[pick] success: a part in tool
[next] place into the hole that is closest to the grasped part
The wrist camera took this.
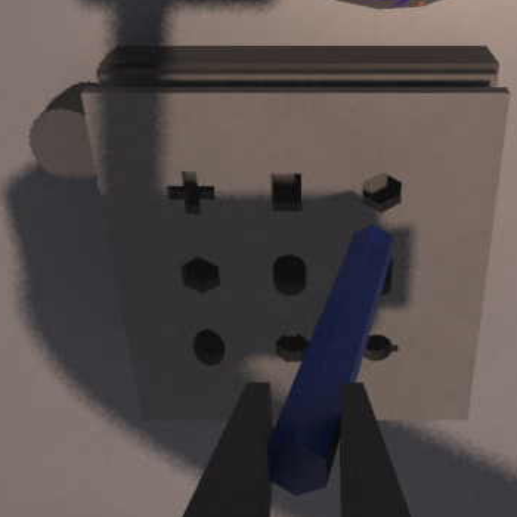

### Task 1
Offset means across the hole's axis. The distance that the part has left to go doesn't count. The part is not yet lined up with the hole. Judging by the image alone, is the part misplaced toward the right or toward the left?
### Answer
Toward the left
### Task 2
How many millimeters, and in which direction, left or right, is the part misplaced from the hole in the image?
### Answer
3.5 mm, left
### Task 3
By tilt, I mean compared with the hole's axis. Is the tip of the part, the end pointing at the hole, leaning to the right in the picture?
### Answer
Yes
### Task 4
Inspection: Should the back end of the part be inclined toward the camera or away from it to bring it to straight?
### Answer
The back end should be inclined 5° away from the camera.
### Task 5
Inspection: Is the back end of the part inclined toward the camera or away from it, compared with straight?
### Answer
The back end is inclined 5° toward the camera.
